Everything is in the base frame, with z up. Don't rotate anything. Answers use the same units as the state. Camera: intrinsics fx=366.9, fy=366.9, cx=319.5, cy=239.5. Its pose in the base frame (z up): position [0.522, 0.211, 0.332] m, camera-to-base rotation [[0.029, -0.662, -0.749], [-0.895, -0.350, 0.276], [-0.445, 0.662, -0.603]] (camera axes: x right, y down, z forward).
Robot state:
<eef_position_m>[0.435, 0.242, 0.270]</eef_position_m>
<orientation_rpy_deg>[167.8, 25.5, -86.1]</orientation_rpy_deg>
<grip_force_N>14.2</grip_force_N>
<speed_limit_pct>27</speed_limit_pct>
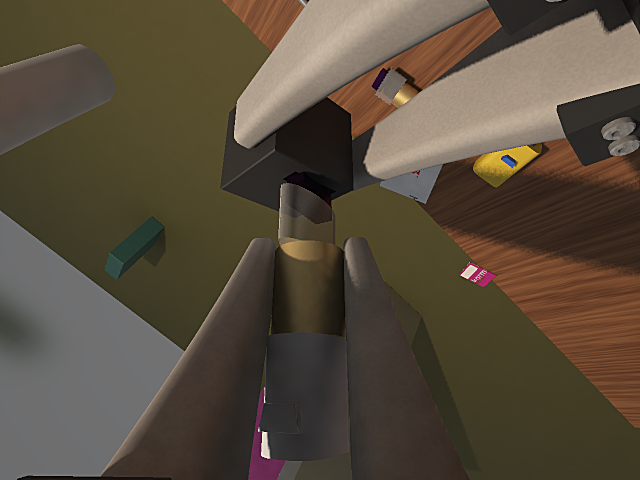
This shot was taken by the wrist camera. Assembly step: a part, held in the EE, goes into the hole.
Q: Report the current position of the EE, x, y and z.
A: [0.435, 0.242, 0.270]
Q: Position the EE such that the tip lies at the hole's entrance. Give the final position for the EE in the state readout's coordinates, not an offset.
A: [0.435, 0.242, 0.270]
